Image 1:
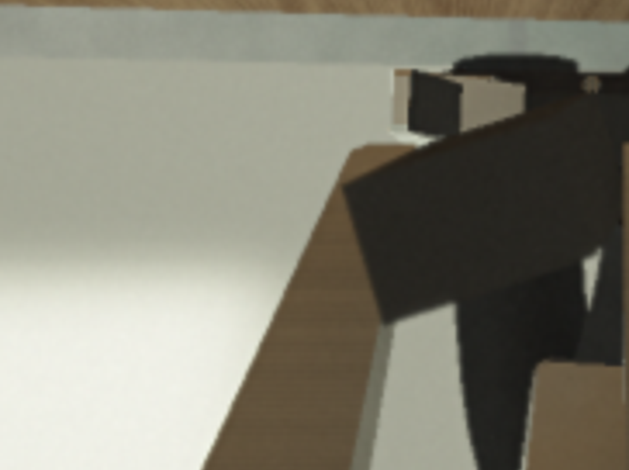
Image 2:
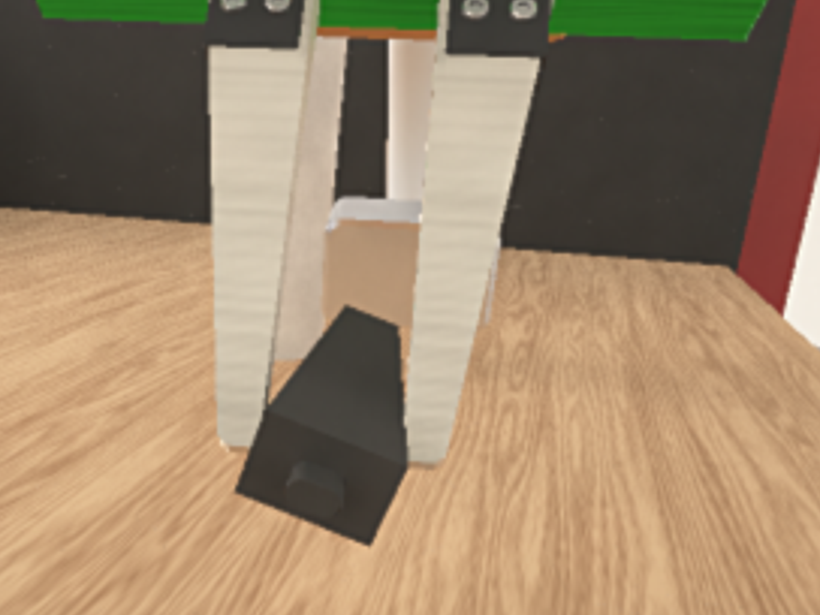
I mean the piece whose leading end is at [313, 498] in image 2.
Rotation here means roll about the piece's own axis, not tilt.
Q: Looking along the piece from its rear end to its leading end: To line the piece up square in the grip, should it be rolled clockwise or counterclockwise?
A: Clockwise

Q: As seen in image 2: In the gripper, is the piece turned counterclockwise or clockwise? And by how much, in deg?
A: 17.8 degrees clockwise

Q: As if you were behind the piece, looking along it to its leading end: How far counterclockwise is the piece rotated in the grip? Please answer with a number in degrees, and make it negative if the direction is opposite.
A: 17.8
